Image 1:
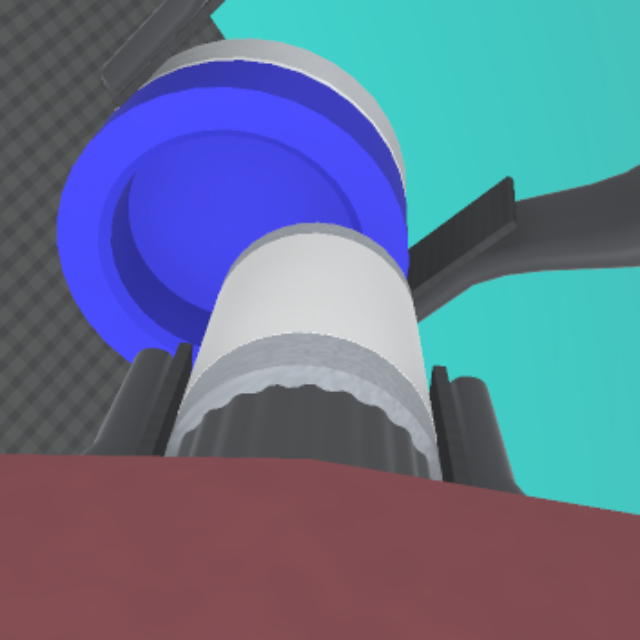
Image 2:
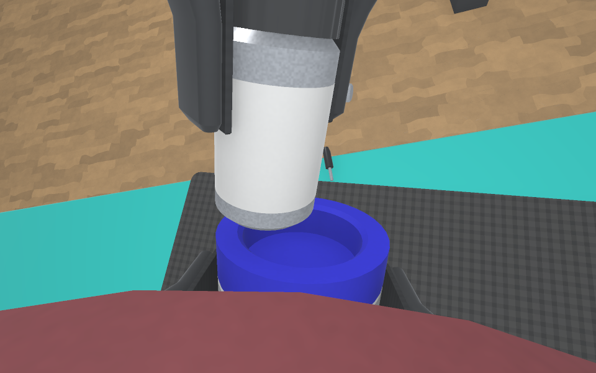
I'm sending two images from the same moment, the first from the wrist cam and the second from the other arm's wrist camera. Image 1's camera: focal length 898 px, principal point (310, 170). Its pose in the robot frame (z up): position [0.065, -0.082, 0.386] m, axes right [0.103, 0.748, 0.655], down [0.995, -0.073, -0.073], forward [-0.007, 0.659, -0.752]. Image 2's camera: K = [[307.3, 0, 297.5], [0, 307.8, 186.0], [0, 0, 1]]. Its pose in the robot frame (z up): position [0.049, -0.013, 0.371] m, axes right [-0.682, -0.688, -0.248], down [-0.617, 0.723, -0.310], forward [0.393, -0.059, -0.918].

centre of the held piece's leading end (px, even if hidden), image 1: (316, 308)
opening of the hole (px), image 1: (230, 255)
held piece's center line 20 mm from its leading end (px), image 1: (309, 387)
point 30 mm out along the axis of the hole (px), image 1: (185, 393)
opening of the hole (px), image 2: (302, 228)
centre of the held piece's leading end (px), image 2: (264, 206)
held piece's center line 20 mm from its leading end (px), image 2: (271, 130)
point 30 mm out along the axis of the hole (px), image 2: (309, 123)
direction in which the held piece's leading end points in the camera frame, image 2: [-0.12, 0.87, 0.47]
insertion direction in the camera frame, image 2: [-0.05, 0.93, 0.36]
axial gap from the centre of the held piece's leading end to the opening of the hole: 10.0 mm
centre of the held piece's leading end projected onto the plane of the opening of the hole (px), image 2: (264, 240)
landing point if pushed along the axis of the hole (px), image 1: (321, 268)
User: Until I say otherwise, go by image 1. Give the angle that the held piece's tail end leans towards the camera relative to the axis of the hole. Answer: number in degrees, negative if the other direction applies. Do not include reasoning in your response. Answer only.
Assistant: 9
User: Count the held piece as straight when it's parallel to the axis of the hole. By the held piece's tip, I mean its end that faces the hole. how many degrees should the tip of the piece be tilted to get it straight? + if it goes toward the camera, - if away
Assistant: +9°
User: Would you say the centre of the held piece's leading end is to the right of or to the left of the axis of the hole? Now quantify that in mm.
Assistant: 12.5 mm right
